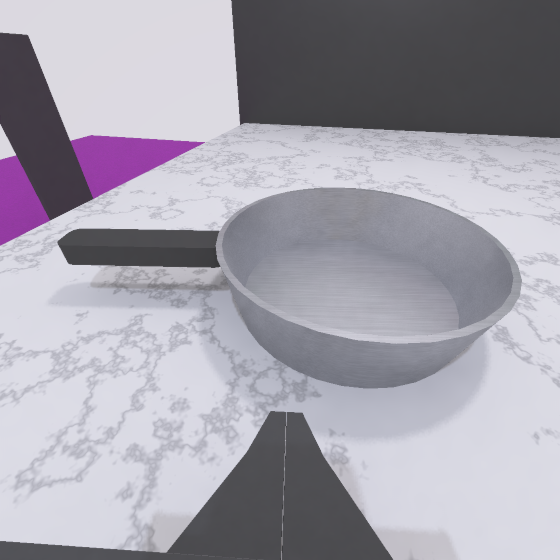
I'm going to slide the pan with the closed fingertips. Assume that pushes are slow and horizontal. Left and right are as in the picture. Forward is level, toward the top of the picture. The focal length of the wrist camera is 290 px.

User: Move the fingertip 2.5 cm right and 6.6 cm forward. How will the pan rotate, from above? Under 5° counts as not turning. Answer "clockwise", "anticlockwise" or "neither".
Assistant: neither

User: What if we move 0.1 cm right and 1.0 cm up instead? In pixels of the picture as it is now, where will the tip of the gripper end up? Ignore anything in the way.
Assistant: (290, 406)
